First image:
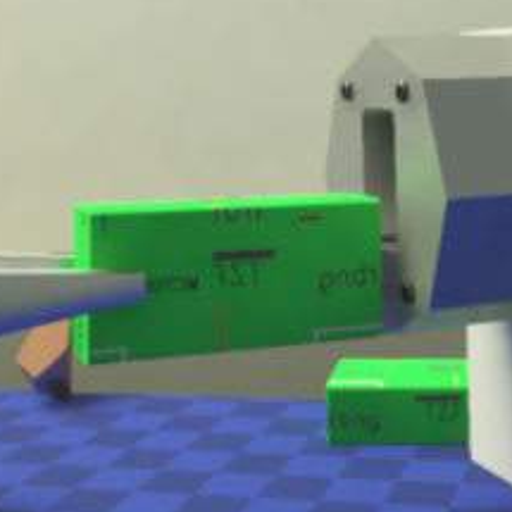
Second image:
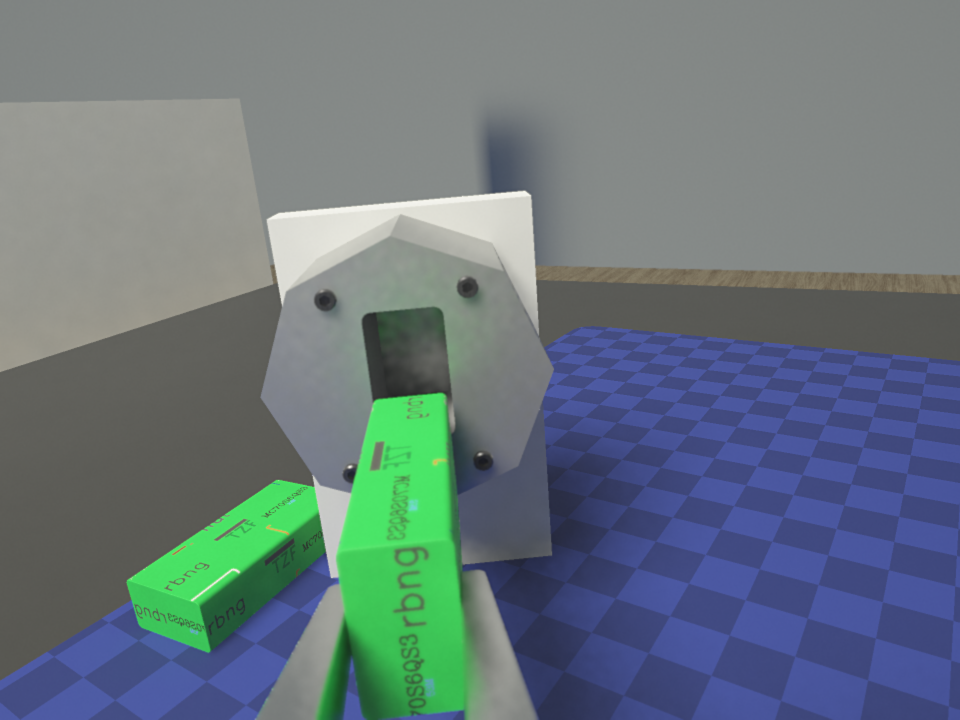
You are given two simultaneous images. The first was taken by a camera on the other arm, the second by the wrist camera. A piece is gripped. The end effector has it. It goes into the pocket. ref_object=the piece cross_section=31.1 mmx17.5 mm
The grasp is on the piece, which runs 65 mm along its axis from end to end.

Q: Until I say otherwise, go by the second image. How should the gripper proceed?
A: Swing the piece's tail end 2 deg to the far side, pivoting on its tip. Move the piece 3.6 mm left and 19.0 mm to the near side. Then slide it straight in.
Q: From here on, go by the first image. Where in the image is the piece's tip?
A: (365, 263)
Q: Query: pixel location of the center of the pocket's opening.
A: (379, 178)
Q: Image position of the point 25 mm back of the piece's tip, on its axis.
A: (262, 270)
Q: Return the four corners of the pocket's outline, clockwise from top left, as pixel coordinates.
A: (361, 108), (394, 109), (398, 254), (365, 244)
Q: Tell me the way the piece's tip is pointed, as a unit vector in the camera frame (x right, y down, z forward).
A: [0.90, 0.01, 0.43]
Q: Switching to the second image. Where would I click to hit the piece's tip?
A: (416, 456)
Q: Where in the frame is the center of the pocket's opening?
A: (409, 376)
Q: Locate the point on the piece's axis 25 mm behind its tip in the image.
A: (413, 507)
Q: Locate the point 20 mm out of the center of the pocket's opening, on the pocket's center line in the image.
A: (405, 408)
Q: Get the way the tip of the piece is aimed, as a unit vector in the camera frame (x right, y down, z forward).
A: [-0.06, -0.28, 0.96]
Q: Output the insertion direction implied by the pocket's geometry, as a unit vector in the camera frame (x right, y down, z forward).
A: [-0.05, -0.32, 0.95]
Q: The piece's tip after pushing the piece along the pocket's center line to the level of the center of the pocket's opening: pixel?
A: (417, 449)
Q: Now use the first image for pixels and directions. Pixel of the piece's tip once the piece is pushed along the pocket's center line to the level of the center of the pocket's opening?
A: (381, 261)
